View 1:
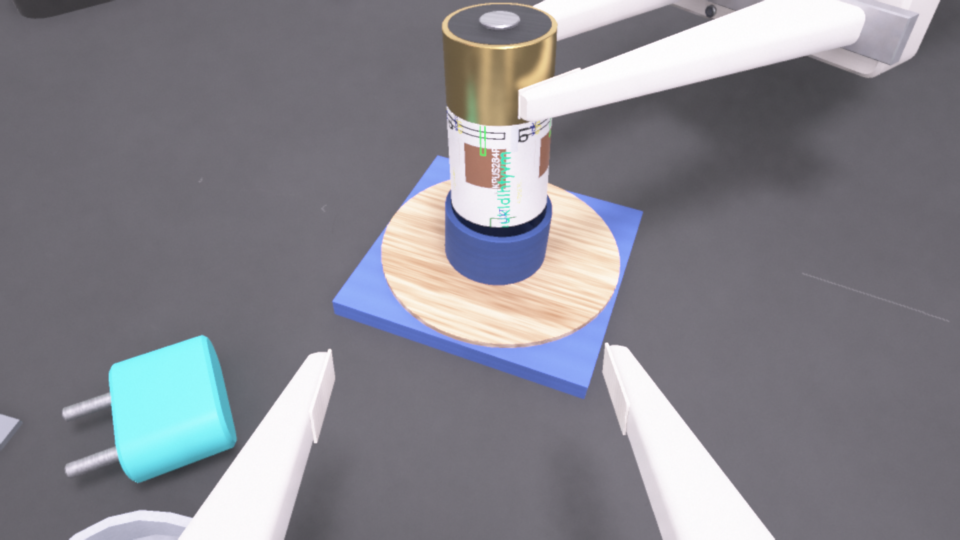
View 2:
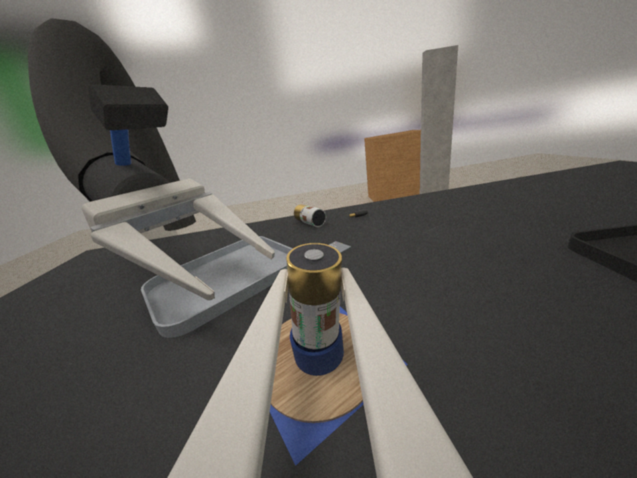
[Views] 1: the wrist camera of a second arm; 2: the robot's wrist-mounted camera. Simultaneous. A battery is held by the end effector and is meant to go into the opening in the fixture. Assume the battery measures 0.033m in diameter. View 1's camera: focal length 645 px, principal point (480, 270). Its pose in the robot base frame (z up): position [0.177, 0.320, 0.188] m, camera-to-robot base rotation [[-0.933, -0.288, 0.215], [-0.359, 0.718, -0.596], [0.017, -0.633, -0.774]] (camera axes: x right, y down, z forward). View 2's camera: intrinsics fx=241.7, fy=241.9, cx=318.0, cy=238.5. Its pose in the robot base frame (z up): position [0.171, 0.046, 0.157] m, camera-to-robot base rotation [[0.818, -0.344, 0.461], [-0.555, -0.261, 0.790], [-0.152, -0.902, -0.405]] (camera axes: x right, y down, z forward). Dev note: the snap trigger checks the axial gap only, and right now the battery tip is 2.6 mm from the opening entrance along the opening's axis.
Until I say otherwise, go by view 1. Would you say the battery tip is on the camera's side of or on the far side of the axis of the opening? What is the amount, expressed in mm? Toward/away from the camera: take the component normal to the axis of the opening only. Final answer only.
0.2 mm to the far side
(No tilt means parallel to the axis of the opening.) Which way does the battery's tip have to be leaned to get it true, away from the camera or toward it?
Away
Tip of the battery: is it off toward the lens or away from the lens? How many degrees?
Toward the lens, 4°
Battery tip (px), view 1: (499, 198)
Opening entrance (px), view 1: (499, 204)
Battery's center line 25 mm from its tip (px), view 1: (499, 134)
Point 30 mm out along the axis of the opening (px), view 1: (505, 132)
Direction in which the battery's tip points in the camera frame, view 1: [0.02, 0.74, 0.67]
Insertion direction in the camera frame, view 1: [-0.04, 0.69, 0.73]
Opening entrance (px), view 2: (315, 331)
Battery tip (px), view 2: (315, 329)
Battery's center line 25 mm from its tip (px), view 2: (315, 302)
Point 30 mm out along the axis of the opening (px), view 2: (310, 299)
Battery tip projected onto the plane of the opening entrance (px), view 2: (315, 331)
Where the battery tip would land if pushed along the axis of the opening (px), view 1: (498, 203)
